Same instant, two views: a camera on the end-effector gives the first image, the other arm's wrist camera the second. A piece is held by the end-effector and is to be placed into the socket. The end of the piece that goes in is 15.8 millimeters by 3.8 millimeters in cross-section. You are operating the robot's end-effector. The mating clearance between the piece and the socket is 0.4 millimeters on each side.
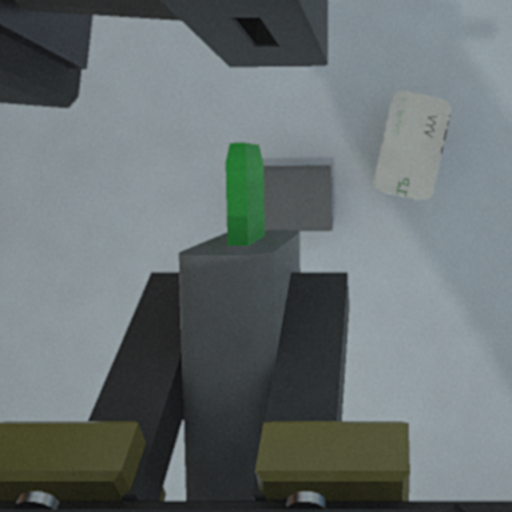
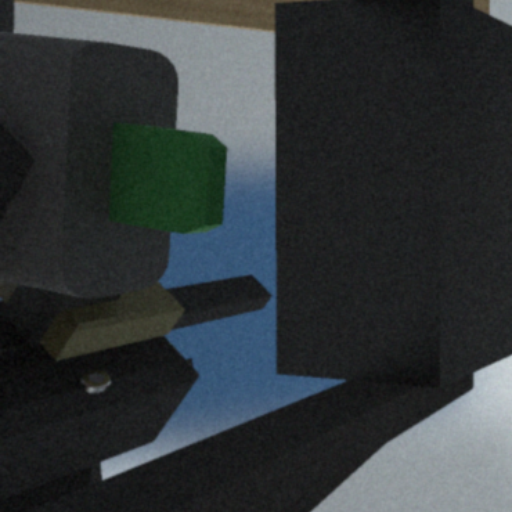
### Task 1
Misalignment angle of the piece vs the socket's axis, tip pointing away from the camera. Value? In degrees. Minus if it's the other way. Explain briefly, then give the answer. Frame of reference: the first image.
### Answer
If it were straight, the piece would be seen about 81° from end-on
It's seen about 88° from end-on
Its rear end leans 88 - 81 = 7° farther from the camera, so its tip points closer to the camera
Final answer: -7

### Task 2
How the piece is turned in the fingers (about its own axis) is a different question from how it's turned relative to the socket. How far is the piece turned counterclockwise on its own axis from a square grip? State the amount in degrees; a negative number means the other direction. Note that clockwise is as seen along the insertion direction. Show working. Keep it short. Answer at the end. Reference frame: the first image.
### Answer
Across its tip, its midline runs from [237, 143] to [252, 143]
Square in the fingers, that would run from [237, 143] to [252, 143]
So it's rolled about 0°
Final answer: 0

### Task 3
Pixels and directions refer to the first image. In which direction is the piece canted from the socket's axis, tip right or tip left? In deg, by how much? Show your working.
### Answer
Tip at [245, 143]
50 mm back along its center line: [250, 397]
If it were straight, that would be at [243, 407]
The difference has a component of 7.5 px right
At about 5.31 px/mm, that's 7.5 / 5.31 = 1.4 mm
Its rear end leans asin(1.4 / 50) = 2° that way, so its tip points left
Final answer: 2° left

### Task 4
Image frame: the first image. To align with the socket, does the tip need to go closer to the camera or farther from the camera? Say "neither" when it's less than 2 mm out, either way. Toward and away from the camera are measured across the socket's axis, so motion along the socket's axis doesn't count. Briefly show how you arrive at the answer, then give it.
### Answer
The first image: tip at [245, 143], socket at [256, 33]
The second image: tip at [216, 186], socket at [343, 189]
Let g be the gap along the axis, d the offset away from the first image's camera, and s the offset to the right in the first image
s ≈ -2.0 mm
In the first image it looks 20.7 mm out along the axis: 0.95 g + 0.31 d = 20.7
In the second image it looks -0.4 mm across the axis (down is positive): -0.97 d - 0.24 s = -0.4
Solving: g = 21.5 mm, d = 0.9 mm
Final answer: neither

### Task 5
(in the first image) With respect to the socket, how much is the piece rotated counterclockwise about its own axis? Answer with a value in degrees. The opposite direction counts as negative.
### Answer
-2

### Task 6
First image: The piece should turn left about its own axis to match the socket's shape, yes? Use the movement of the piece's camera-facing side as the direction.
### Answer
yes
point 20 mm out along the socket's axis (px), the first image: [256, 135]
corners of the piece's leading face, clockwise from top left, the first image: [229, 142], [245, 142], [259, 144], [244, 144]
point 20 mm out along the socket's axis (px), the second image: [236, 188]
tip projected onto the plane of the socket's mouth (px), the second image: [332, 187]
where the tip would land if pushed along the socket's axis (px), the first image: [246, 33]

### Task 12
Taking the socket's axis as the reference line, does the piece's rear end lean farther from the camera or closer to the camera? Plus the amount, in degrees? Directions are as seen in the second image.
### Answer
0°
